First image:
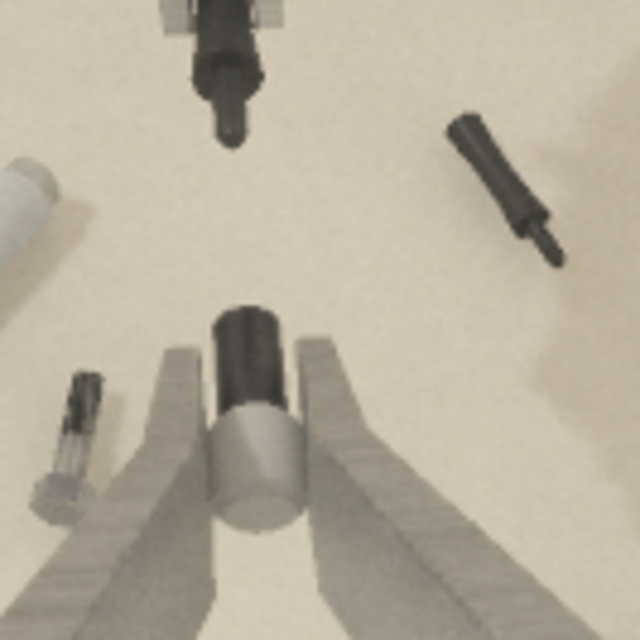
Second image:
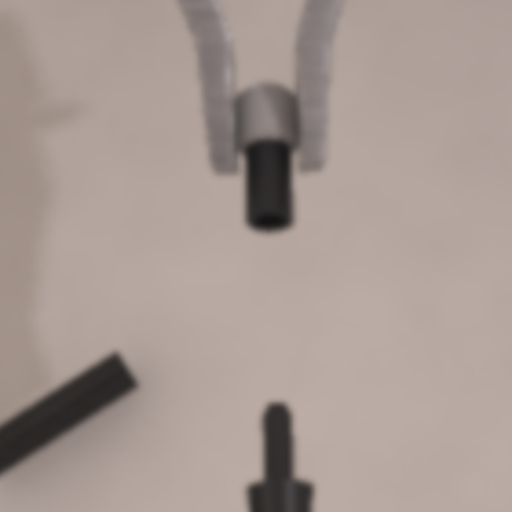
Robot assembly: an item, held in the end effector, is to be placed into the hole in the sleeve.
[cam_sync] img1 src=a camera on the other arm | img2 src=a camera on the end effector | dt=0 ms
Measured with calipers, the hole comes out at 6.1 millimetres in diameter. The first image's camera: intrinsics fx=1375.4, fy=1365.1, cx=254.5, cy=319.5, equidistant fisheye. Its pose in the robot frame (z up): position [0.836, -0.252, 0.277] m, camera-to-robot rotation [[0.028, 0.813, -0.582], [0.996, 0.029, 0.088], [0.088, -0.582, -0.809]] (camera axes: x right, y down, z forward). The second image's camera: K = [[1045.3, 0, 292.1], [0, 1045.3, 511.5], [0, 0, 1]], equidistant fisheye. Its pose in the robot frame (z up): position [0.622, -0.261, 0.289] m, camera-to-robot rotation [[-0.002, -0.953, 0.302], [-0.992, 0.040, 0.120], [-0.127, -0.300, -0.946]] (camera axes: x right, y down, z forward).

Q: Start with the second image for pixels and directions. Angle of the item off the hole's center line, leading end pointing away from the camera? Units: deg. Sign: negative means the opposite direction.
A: 0
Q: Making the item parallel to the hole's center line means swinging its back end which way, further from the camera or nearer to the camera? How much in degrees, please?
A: 0 deg
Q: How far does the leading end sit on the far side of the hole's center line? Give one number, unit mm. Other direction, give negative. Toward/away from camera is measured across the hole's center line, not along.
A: 0.0
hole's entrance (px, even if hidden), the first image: x=246, y=327
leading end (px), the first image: x=232, y=141
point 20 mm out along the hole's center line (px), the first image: x=238, y=219
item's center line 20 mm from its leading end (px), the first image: x=226, y=58
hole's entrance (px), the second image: x=270, y=221
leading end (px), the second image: x=276, y=405
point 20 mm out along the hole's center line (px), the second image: x=273, y=318
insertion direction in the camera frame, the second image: [-0.04, -0.97, 0.24]
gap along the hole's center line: 36.5 mm
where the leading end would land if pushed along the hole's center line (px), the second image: x=270, y=221
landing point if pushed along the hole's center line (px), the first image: x=246, y=327
